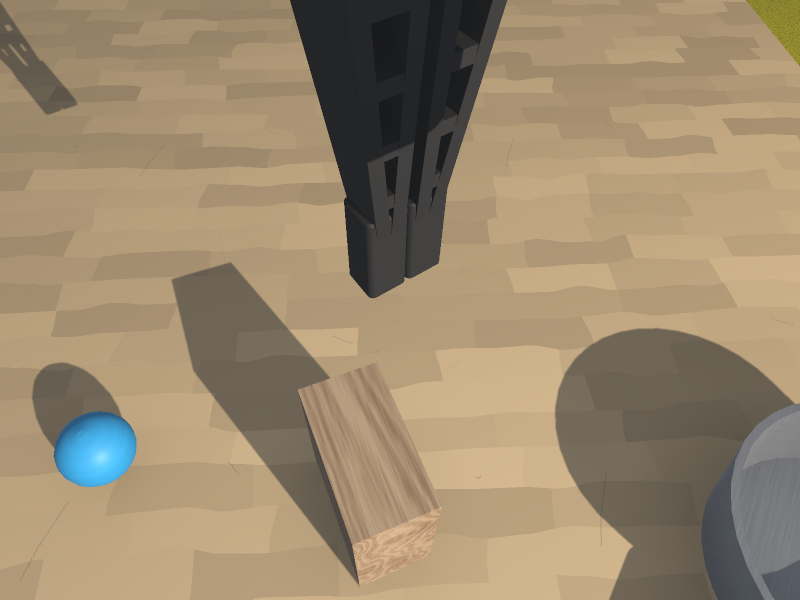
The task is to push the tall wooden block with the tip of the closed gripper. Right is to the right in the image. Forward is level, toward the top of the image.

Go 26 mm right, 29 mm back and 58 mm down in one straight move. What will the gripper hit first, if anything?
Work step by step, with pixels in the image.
Path of the gripper's tip: [394, 267] to [482, 474]
Height above the table: 179 mm to 121 mm
Nothing is in the way.
Answer: Nothing
